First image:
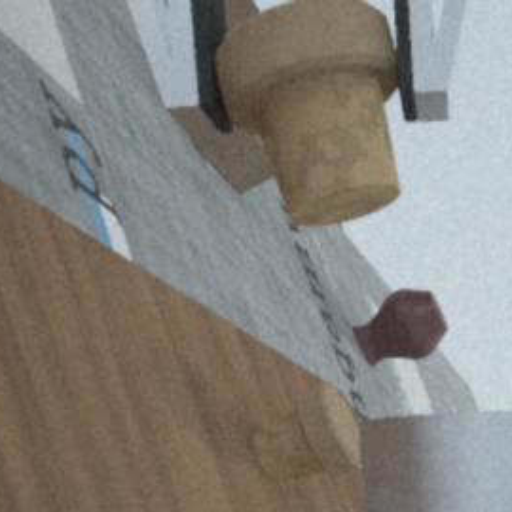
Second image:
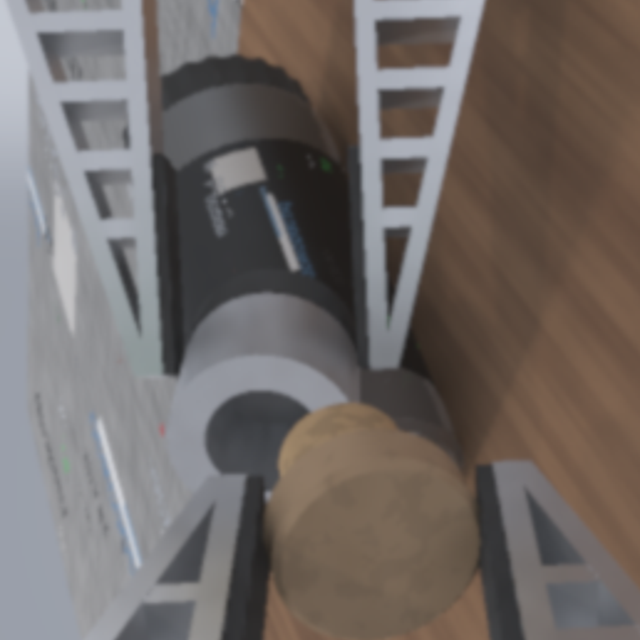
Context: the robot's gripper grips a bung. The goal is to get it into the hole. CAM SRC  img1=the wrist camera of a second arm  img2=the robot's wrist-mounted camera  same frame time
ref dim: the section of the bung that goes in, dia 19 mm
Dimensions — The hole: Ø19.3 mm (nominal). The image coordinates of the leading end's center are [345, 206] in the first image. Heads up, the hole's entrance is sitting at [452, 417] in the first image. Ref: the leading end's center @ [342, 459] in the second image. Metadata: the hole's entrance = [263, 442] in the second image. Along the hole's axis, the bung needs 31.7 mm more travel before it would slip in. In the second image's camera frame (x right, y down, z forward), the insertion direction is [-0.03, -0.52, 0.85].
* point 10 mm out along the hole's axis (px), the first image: [449, 357]
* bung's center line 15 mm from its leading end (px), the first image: [318, 106]
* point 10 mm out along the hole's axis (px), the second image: [259, 473]
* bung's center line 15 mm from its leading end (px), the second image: [365, 515]
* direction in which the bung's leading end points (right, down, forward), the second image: [-0.23, -0.50, 0.84]
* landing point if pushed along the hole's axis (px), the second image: [344, 357]
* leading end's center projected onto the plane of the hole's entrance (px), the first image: [359, 418]
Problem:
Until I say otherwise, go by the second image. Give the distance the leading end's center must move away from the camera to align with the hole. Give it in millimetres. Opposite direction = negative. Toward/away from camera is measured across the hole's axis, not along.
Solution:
16.5
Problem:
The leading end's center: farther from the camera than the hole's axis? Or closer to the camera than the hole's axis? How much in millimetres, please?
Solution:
16.5 mm closer
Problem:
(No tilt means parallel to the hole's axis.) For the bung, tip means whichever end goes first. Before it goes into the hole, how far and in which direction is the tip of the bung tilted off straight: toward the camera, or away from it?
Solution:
2° away from the camera
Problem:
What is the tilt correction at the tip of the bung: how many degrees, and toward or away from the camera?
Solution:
2° toward the camera
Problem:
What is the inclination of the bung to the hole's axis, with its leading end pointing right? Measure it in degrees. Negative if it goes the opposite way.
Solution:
-12
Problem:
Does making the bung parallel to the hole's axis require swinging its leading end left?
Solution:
no
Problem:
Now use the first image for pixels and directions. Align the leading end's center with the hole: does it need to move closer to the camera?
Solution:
no
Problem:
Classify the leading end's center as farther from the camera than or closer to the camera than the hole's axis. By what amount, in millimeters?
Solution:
13.8 mm closer
